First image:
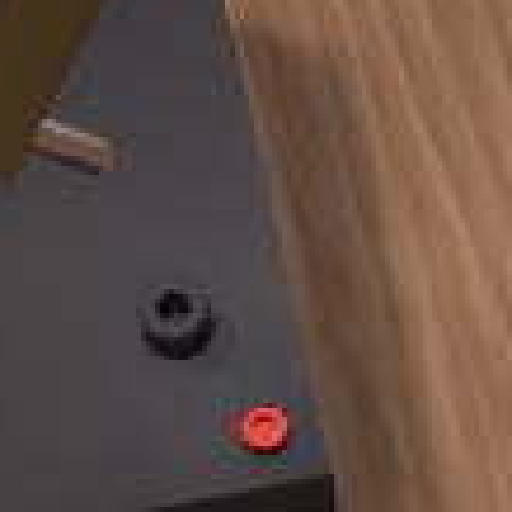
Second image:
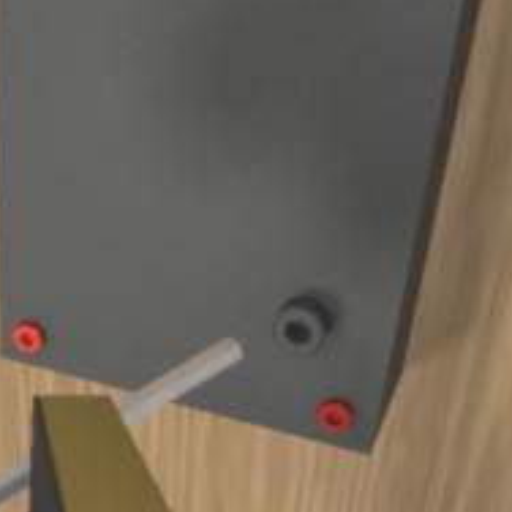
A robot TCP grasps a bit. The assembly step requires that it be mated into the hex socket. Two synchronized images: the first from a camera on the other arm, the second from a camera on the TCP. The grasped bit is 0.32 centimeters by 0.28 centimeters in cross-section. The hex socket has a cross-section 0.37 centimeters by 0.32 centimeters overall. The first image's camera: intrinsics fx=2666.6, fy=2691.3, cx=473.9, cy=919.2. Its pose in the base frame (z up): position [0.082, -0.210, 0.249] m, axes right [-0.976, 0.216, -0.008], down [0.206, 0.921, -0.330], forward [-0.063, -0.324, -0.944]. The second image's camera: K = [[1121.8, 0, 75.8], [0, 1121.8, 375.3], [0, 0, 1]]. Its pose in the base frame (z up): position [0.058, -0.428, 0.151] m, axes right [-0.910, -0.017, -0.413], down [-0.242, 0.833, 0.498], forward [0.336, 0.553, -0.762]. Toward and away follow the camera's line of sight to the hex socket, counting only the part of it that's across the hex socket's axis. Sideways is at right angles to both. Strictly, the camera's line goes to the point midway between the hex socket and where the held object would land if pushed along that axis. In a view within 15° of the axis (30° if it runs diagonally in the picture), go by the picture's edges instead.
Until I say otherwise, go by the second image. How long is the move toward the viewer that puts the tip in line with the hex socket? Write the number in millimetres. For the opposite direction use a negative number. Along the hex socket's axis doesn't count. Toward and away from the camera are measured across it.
-4

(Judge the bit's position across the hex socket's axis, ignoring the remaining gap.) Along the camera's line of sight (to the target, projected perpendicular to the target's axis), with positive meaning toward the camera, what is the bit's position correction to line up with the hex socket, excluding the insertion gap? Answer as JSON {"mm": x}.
{"mm": -4}

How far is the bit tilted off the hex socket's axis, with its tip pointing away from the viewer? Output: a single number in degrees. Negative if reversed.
-24

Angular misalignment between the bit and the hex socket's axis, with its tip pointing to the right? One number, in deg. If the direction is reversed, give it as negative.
24

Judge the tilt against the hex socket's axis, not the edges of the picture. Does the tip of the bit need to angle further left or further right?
Further left

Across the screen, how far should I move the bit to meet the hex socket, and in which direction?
6 mm to the right

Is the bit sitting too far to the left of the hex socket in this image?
Yes

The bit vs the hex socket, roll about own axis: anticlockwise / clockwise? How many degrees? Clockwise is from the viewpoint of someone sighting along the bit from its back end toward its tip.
Can't tell exactly from this view: somewhere between 12 degrees anticlockwise and 42 degrees anticlockwise. I'd look again from closer, or from another side.
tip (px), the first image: (100, 158)
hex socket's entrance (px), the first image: (173, 306)
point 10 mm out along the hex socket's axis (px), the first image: (161, 247)
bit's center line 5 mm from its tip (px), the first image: (67, 146)
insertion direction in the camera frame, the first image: [0.01, 0.33, 0.94]
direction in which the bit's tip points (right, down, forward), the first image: [0.46, -0.03, 0.89]
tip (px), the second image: (234, 347)
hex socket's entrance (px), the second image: (297, 333)
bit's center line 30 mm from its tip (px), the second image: (18, 477)
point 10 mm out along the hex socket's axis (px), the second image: (275, 371)
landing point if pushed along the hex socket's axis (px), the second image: (274, 285)
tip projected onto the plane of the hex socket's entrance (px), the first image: (124, 260)

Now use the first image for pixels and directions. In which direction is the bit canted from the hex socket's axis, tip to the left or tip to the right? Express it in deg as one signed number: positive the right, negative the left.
31

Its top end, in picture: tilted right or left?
left
